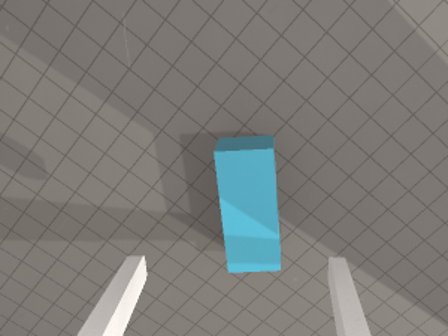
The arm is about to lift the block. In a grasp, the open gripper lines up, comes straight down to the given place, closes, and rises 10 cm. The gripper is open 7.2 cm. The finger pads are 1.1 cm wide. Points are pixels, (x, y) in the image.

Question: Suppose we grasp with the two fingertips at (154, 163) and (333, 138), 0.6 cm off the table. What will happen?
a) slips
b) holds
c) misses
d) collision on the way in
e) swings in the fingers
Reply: b
